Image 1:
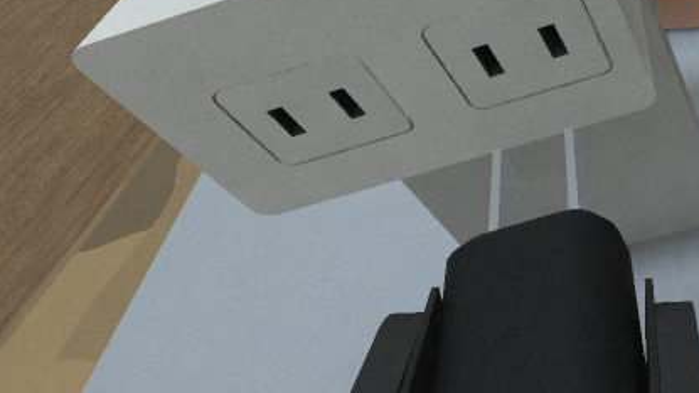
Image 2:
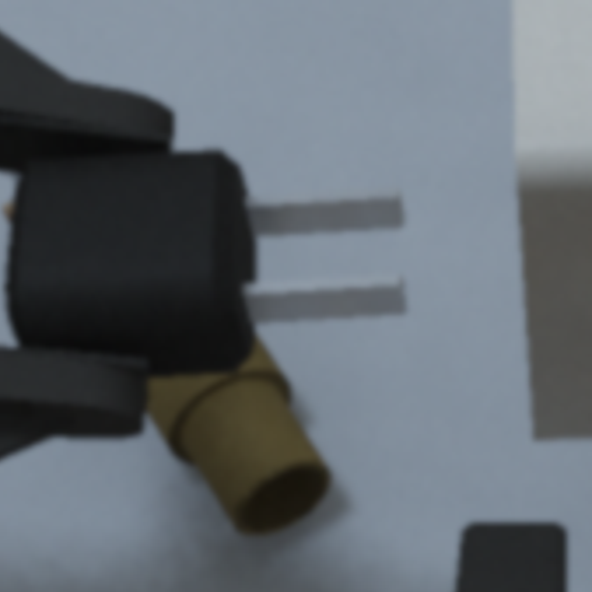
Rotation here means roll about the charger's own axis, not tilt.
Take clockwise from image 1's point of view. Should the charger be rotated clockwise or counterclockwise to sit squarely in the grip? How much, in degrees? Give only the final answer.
clockwise, 14 degrees
